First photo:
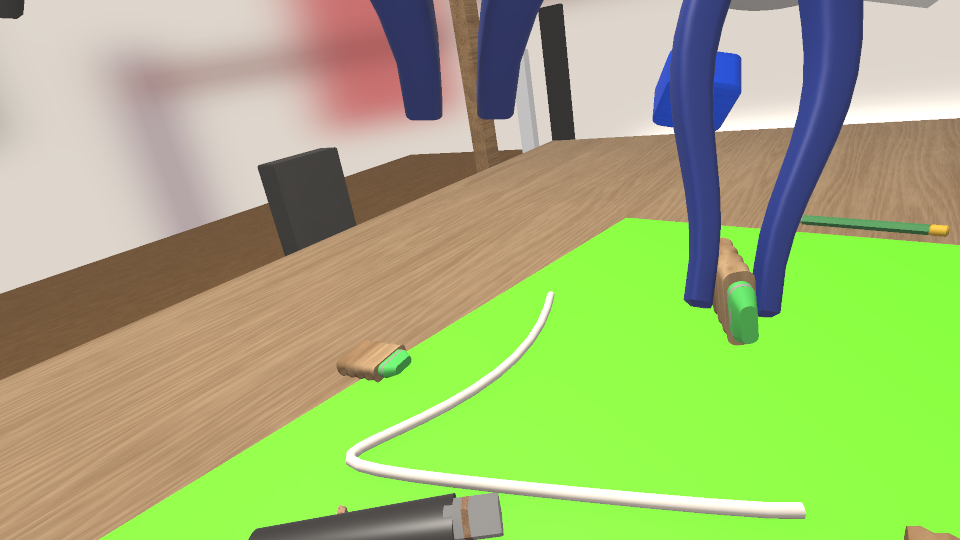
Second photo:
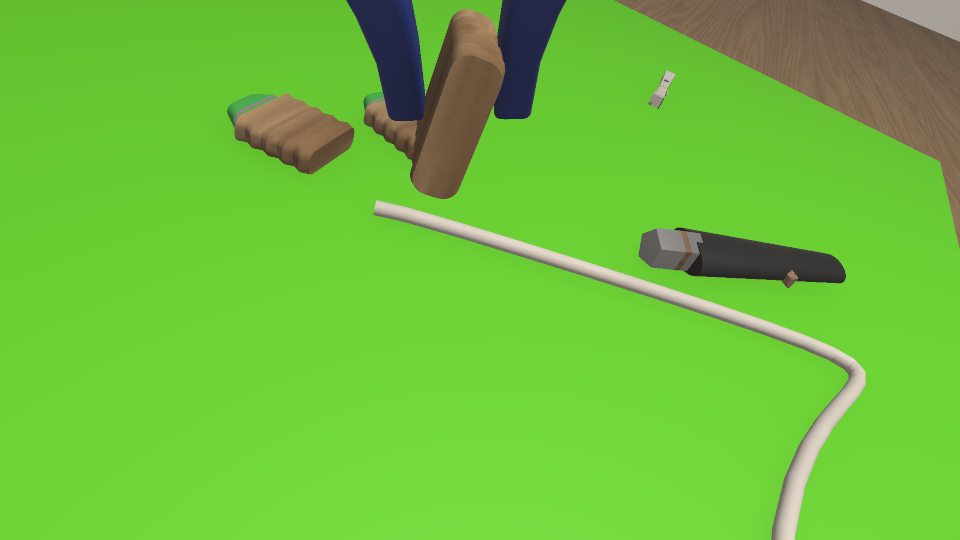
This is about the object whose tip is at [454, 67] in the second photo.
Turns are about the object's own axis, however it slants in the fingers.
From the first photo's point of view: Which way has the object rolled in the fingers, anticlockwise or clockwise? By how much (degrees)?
anticlockwise, 21.5°

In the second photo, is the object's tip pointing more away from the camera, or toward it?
away
